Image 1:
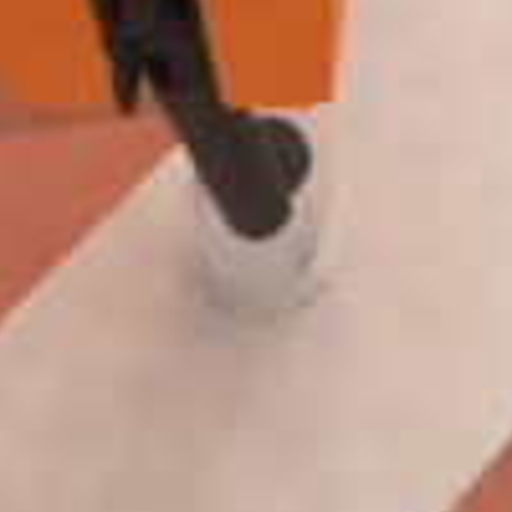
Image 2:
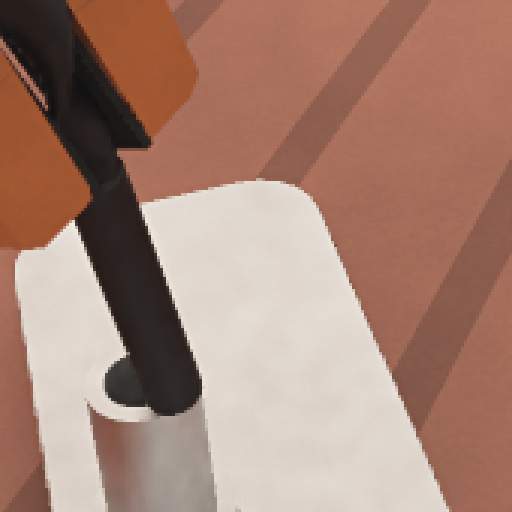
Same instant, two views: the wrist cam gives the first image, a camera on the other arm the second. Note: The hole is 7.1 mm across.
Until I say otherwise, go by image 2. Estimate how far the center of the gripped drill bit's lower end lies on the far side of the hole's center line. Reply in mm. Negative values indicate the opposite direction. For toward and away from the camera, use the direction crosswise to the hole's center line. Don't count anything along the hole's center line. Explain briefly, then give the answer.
Image 2: bottom at [175, 394], hole at [142, 378]
Image 1: bottom at [258, 209], hole at [264, 158]
Let g be the gap along the axis, d the offset away from image 2's camera, and s the offset to the right in image 2
s ≈ 2.7 mm
In image 2 it looks -2.0 mm out along the axis: 0.72 g + 0.69 d - 0.01 s = -2.0
In image 1 it looks -0.2 mm across the axis (right is positive): 0.66 d + 0.75 s = -0.2
Solving: g = 0.5 mm, d = -3.4 mm
Answer: -3.4

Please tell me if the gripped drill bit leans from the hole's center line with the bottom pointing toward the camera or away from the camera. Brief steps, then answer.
If it were straight, the gripped drill bit would be seen about 46° from end-on
It's seen about 39° from end-on
Its top leans 46 - 39 = 7° toward the camera, so its bottom points away from the camera
Answer: Away

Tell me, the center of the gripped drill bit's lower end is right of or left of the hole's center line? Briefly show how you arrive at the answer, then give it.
Bottom at [175, 394], hole at [142, 378]
Gap along the axis ≈ 0.5 mm
Pushed straight in, it lands at [175, 398]
Its miss has a component of 30.5 px right
Scale that way ≈ 11.1 px/mm
Offset = 30.5 / 11.1 = 2.7 mm
Answer: Right

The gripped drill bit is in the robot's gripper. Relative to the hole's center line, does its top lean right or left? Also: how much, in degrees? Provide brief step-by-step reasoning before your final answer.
Bottom at [175, 394]
30 mm back along its center line: [90, 169]
If it were straight, that would be at [135, 127]
The difference has a component of 50.5 px left
At about 12.67 px/mm, that's 50.5 / 12.67 = 4.0 mm
Its top leans asin(4.0 / 30) = 8° that way, so its bottom points right
Answer: 8° left
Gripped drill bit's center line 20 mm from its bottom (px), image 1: [211, 116]
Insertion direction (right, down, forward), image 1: [-0.18, 0.36, 0.92]
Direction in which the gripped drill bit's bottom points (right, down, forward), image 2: [0.13, 0.76, 0.64]
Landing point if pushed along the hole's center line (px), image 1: [258, 211]
